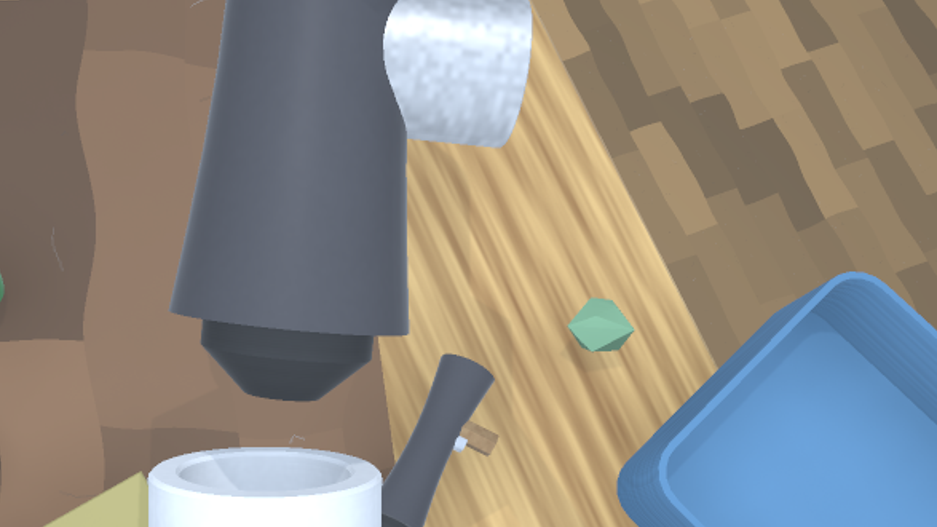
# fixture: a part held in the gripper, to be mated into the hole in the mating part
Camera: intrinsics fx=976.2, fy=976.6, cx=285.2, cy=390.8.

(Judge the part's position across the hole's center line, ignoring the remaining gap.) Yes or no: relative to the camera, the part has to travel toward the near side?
No

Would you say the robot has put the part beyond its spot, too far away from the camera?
No

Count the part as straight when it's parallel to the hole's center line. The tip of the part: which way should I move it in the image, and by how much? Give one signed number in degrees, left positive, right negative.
-5°

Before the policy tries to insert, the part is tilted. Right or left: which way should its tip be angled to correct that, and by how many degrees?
Right, 5 degrees

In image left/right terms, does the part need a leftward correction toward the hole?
Yes

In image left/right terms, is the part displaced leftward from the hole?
No
